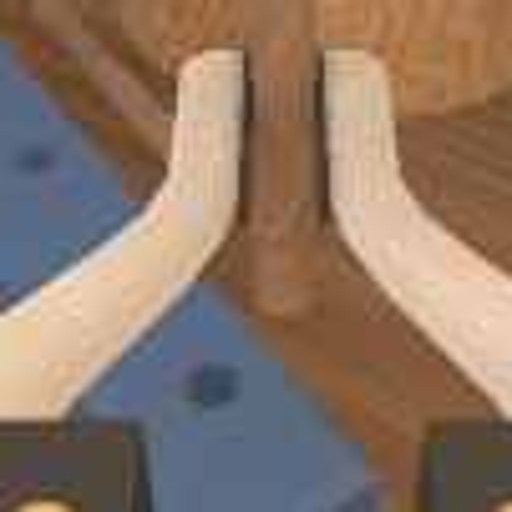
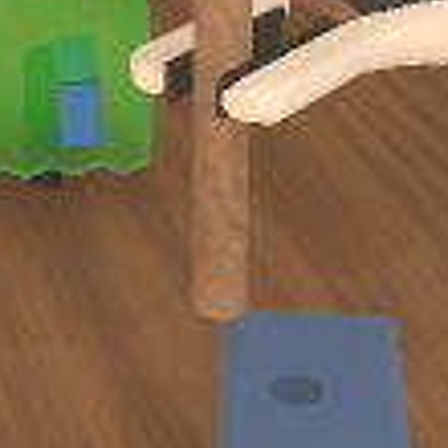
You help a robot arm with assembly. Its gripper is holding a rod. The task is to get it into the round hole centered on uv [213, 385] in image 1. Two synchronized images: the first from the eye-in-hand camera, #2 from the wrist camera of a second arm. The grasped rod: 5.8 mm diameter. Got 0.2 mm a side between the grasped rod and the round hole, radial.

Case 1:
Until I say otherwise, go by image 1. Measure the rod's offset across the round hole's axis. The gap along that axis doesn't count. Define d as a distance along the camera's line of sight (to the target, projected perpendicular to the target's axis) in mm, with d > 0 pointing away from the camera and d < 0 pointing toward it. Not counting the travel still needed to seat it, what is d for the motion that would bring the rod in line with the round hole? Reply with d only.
-3.6
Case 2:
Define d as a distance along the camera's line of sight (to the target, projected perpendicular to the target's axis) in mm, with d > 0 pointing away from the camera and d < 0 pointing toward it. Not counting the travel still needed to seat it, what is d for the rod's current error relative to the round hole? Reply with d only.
3.6
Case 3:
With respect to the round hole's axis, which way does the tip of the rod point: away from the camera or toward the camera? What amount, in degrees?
0°
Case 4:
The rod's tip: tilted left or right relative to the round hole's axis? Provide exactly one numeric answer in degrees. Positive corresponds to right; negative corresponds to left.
0
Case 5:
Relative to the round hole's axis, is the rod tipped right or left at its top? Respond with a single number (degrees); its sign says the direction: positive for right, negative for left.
0
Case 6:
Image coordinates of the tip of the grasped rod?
(283, 297)
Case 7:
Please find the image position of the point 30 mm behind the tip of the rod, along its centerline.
(283, 68)
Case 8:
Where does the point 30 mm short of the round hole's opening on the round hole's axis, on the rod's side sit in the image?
(200, 178)
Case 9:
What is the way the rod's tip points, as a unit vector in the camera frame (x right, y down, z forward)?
[0.00, 0.79, 0.61]
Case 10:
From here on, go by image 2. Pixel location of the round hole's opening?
(296, 390)
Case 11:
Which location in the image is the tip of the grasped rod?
(219, 305)
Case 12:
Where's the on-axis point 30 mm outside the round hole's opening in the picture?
(304, 142)
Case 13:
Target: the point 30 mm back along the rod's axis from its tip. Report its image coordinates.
(222, 49)
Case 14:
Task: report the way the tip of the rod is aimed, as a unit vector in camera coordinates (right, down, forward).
[0.02, 0.91, 0.41]
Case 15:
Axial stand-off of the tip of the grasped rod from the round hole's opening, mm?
9.8 mm
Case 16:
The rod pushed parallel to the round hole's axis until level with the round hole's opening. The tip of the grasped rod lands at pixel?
(218, 382)
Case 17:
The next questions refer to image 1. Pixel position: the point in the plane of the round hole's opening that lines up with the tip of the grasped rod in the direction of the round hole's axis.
(283, 356)
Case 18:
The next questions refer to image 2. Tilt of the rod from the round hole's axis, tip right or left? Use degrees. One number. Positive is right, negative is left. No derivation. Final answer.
0
